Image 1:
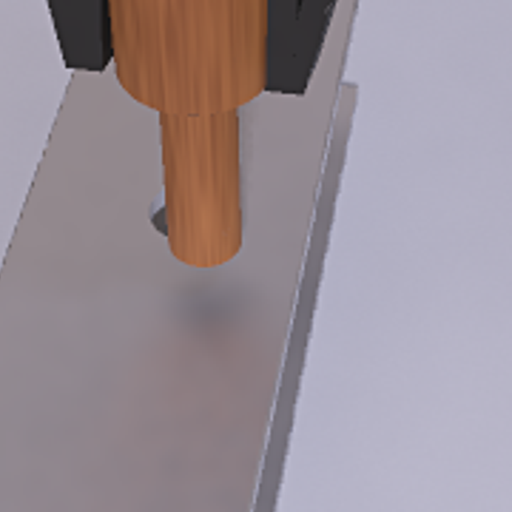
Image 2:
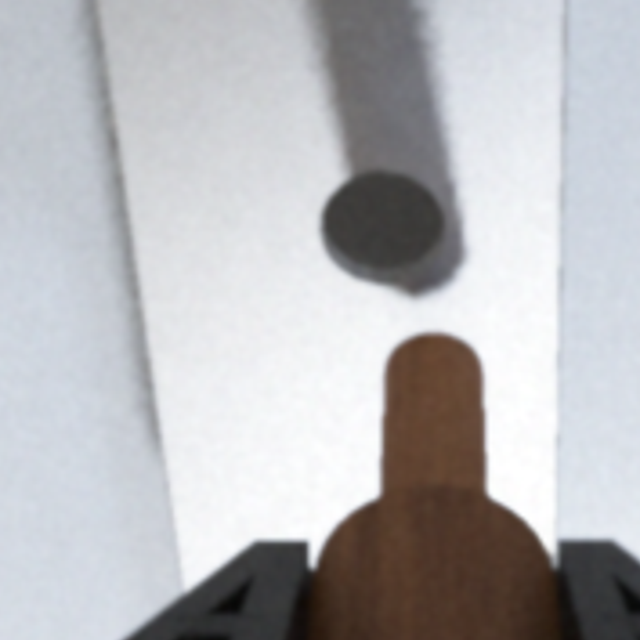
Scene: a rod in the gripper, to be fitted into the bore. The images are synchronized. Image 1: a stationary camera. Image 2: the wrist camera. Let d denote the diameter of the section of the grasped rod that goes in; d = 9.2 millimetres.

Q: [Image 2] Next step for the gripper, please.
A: Shift the rod 4.8 mm to the left and 10.9 mm toward the viewer. Then slide it straight in.
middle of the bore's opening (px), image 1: (191, 210)
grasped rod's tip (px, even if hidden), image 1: (205, 243)
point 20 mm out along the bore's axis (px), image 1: (184, 97)
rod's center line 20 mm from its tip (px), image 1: (199, 125)
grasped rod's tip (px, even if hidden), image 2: (433, 372)
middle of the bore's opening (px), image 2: (382, 229)
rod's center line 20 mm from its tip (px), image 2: (433, 506)
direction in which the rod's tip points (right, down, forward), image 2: [0.00, -0.63, 0.78]
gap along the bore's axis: 6.0 mm
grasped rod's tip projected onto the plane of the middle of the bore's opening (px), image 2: (433, 337)
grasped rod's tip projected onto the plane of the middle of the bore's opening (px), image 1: (206, 275)

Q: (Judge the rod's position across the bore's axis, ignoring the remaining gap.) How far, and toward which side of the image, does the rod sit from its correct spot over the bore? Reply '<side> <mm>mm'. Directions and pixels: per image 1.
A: right 1.6mm

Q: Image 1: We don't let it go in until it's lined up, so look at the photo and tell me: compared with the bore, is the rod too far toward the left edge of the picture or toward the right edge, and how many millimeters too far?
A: Toward the right edge, 1.6 mm
